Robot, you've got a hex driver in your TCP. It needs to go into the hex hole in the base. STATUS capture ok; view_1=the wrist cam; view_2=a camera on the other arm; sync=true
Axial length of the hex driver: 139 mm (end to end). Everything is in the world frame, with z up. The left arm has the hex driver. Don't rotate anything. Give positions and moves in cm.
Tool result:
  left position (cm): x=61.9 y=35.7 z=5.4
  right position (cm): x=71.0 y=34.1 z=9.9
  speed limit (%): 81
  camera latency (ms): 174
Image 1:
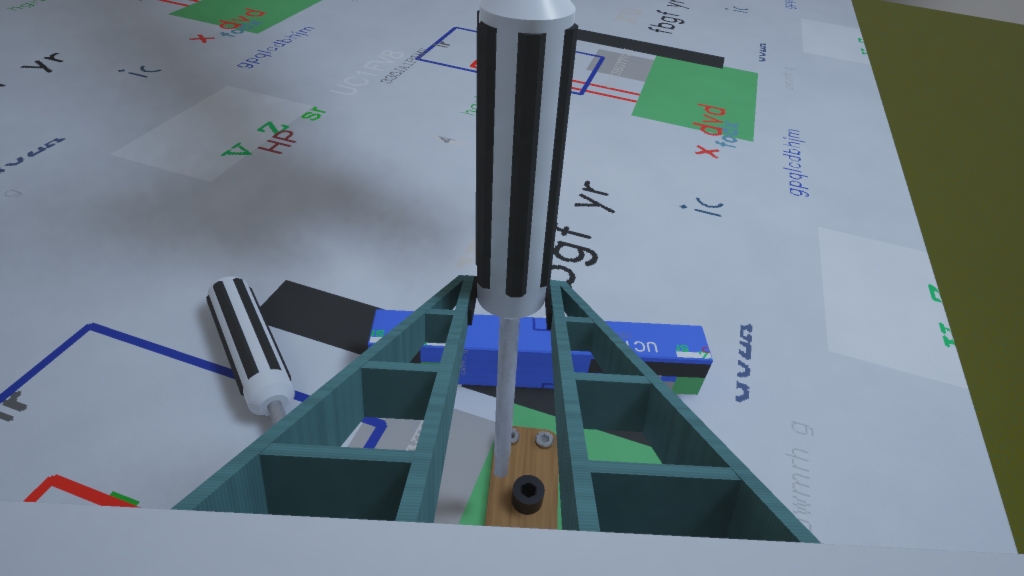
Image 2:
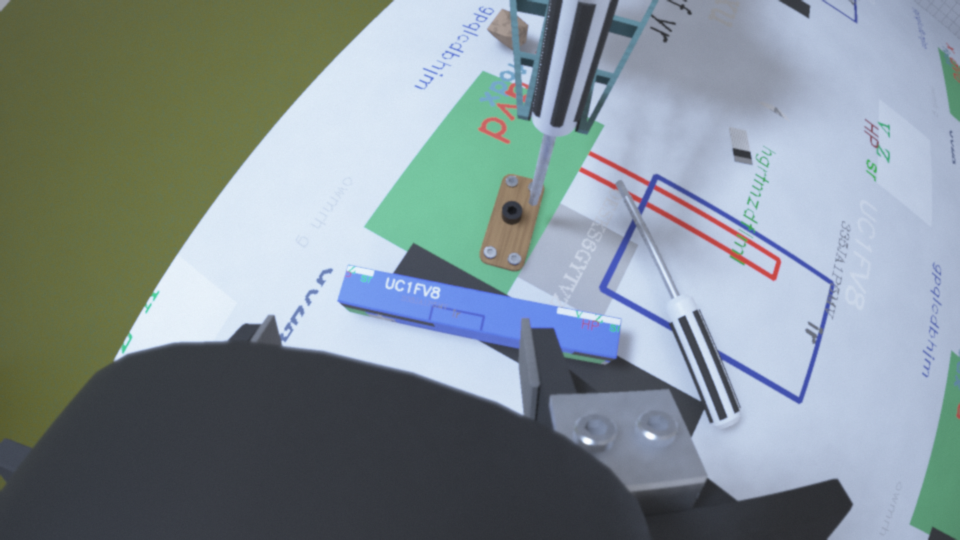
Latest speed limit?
81%
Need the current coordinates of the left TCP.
x=61.9 y=35.7 z=5.4
